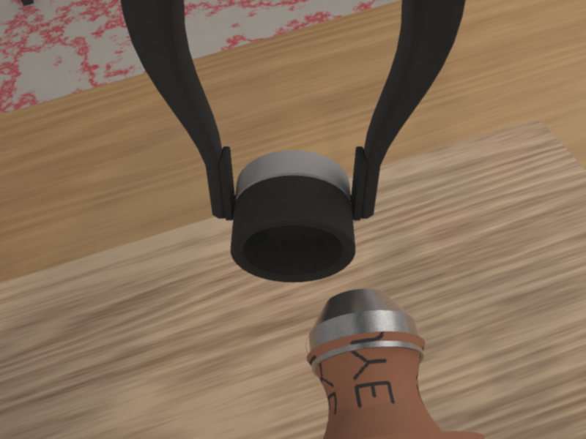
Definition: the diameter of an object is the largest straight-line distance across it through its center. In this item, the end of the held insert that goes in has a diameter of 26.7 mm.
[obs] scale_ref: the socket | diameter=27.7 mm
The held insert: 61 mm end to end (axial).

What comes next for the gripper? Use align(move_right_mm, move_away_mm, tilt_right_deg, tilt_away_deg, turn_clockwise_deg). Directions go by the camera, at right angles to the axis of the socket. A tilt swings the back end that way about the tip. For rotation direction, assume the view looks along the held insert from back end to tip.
align(-16.4, -2.2, -5, 0, 0)

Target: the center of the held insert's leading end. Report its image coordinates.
(356, 302)

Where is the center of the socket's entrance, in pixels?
(293, 255)

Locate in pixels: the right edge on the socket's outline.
(343, 253)

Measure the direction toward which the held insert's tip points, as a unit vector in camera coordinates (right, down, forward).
[-0.08, -0.82, 0.56]

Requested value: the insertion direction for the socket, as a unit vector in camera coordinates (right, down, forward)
[0.00, -0.82, 0.57]

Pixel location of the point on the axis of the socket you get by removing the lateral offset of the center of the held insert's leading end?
(293, 301)

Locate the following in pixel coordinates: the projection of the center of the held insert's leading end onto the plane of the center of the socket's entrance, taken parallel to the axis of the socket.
(352, 257)
